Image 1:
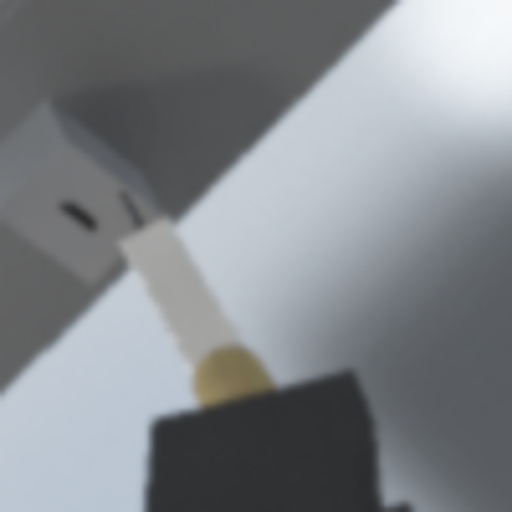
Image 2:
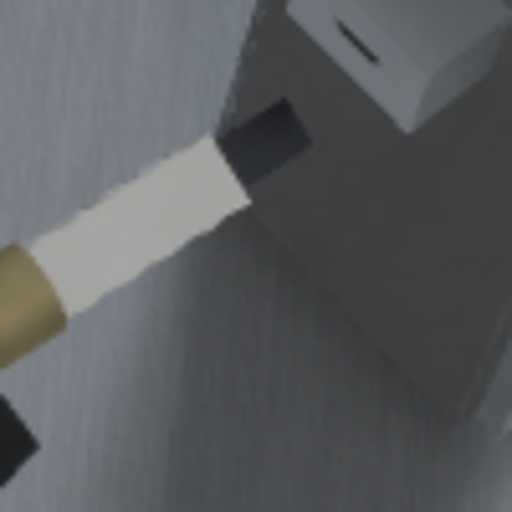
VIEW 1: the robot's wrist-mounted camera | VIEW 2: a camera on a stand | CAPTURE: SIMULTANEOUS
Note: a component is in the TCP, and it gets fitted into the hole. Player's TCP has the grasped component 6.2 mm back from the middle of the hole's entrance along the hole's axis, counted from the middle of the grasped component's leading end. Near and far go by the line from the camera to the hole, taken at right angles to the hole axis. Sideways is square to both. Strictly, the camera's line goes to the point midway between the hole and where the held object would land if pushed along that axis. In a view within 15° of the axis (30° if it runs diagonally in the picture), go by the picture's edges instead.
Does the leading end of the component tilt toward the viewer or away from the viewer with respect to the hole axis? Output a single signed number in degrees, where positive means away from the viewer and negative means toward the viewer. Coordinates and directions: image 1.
-4.3

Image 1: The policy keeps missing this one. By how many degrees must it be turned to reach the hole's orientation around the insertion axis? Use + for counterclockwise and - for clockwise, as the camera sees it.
22.2°

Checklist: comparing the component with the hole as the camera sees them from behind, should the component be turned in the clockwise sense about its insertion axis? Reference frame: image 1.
No

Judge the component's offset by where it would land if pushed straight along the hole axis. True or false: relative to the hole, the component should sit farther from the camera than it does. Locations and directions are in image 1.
True

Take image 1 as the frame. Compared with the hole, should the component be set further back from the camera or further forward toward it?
Further back
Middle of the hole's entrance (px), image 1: (79, 215)
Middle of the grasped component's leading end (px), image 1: (128, 204)
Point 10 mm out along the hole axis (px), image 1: (103, 268)
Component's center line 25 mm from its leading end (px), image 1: (219, 364)
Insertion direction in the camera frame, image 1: [-0.33, -0.40, 0.86]
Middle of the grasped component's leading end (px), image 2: (298, 121)
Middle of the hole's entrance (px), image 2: (356, 43)
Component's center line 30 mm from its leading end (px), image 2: (10, 304)
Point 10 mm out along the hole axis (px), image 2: (268, 110)
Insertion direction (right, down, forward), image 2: [0.79, -0.52, 0.31]
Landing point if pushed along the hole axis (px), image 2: (352, 79)
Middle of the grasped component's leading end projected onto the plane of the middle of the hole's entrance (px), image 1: (112, 173)
